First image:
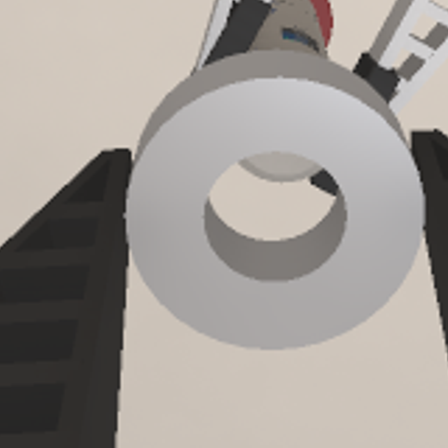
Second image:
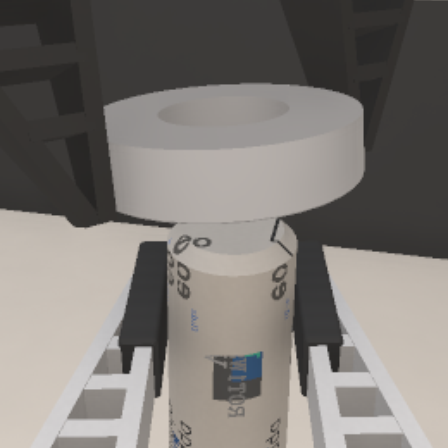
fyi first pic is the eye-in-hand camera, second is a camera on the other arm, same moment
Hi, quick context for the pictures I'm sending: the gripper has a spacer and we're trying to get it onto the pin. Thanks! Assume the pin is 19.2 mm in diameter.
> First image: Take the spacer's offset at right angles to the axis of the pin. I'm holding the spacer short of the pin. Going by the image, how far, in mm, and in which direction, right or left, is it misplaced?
2.5 mm, left
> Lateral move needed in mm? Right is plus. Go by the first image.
2.5 mm
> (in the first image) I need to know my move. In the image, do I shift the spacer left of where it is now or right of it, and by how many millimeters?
Right of it, 2.5 mm
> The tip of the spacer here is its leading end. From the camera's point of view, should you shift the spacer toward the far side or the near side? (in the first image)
The near side
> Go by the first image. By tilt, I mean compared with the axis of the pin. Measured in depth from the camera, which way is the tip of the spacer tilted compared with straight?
Toward the camera
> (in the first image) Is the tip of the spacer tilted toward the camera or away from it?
toward
